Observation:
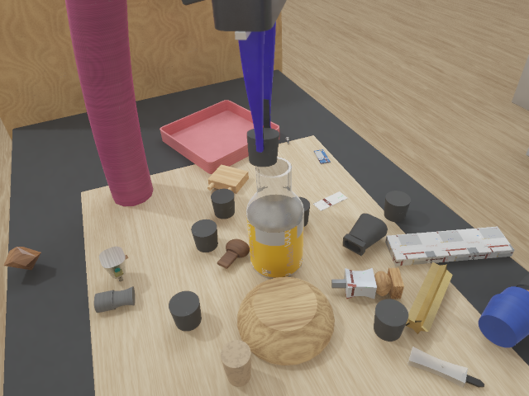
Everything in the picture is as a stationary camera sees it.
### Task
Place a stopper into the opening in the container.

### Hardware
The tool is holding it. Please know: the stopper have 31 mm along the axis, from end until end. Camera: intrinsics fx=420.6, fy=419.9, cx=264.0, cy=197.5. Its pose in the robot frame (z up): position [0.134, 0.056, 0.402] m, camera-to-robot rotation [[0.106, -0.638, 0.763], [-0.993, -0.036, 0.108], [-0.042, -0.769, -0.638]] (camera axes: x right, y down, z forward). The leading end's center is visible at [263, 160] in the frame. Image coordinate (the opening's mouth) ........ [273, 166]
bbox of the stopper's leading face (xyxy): [249, 155, 277, 167]
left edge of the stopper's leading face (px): [249, 160]
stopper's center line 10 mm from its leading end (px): [263, 152]
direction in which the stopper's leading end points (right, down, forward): [0.00, 0.86, 0.51]
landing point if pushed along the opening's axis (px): [263, 166]
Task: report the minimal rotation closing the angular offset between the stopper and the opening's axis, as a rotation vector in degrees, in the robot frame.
[-1, -10, 0]
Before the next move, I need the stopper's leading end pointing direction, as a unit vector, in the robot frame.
[-0.17, 0.02, -0.99]
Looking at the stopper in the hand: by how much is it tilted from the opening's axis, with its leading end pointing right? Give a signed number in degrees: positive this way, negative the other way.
-3
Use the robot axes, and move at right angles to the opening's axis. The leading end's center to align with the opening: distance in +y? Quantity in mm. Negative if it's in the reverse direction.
-10.8
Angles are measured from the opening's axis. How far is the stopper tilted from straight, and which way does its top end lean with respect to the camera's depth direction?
9 degrees, top end away from the camera
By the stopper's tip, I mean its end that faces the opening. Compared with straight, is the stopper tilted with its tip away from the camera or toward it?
It's tilted with its tip toward the camera.
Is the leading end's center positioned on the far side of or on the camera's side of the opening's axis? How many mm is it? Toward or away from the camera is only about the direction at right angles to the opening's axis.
far side, 1.3 mm
